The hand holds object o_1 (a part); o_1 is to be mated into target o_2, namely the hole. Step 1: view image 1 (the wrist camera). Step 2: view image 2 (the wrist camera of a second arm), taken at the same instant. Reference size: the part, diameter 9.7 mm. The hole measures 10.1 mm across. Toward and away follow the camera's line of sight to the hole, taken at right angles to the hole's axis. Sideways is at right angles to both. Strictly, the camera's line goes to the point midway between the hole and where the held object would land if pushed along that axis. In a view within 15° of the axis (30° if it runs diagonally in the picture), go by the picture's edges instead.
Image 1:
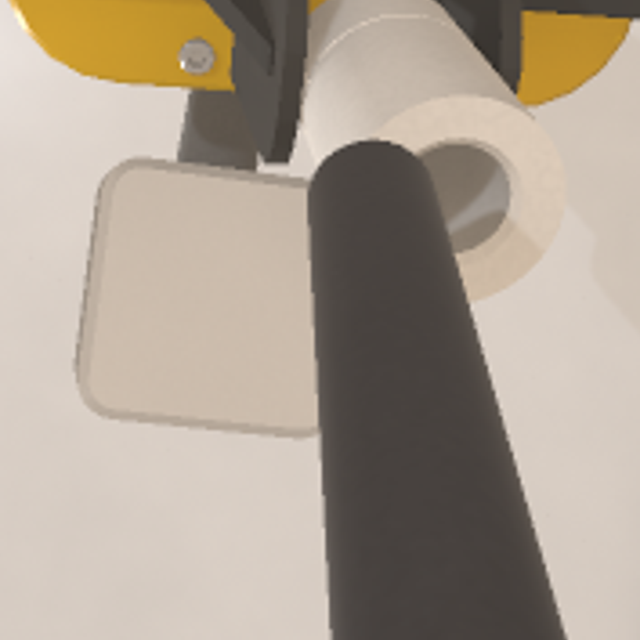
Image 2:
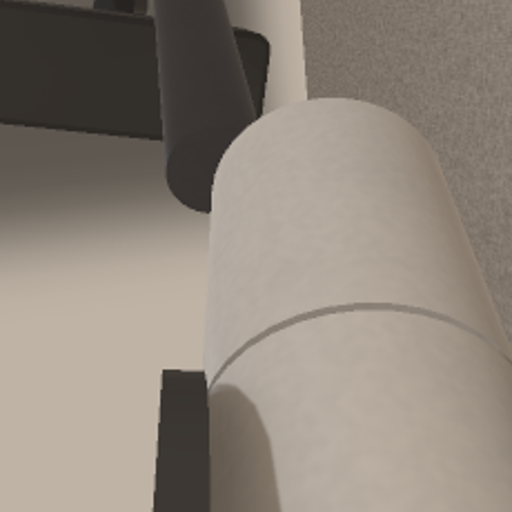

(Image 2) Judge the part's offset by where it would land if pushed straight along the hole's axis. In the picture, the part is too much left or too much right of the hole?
Too much left
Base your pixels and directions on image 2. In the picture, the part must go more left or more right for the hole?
More right
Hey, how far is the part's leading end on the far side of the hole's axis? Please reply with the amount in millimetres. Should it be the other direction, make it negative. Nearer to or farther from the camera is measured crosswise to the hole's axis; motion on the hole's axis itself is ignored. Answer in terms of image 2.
2.3
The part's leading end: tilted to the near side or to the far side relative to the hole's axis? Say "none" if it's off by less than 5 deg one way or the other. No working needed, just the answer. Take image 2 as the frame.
none
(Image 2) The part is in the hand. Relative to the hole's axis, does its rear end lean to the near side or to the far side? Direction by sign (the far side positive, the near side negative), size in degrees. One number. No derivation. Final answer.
0
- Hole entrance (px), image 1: [454, 204]
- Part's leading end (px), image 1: [371, 200]
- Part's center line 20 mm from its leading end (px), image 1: [392, 324]
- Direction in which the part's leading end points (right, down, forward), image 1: [0.02, -0.34, 0.94]
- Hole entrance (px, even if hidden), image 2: [327, 199]
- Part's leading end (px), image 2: [217, 170]
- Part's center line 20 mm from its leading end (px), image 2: [201, 75]
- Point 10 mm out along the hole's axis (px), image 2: [317, 136]
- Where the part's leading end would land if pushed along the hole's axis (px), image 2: [215, 226]
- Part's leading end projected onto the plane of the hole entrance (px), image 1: [352, 157]
